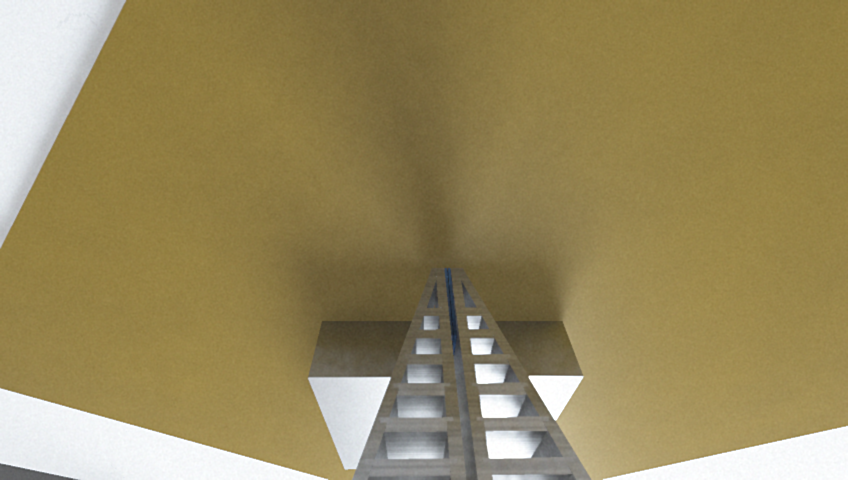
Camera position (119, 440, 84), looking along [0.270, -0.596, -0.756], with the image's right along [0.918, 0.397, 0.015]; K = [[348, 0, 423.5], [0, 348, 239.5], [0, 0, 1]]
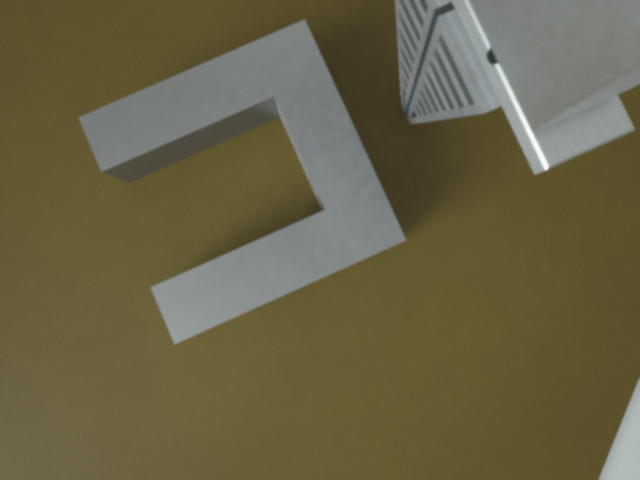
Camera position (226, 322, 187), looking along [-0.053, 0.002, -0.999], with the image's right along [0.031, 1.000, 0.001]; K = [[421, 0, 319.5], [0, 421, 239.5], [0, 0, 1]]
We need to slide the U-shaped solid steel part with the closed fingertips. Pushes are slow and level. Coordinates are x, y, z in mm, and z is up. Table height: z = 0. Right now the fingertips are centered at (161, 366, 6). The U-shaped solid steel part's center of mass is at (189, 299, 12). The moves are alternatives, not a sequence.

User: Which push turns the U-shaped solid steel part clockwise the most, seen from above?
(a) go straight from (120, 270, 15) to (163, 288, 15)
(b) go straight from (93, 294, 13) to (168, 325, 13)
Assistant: (b)

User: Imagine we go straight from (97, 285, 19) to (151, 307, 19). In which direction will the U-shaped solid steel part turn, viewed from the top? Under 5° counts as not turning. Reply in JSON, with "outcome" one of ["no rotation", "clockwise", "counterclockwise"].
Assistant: {"outcome": "clockwise"}

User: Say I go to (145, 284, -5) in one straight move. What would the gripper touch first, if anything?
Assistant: The U-shaped solid steel part

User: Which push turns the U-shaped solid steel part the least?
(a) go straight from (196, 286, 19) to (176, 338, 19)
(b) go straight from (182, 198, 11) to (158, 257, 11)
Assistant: (a)

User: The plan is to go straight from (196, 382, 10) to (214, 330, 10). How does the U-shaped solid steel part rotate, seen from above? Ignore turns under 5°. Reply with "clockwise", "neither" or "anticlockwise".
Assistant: clockwise

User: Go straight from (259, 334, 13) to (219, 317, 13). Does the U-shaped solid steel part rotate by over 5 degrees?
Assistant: No
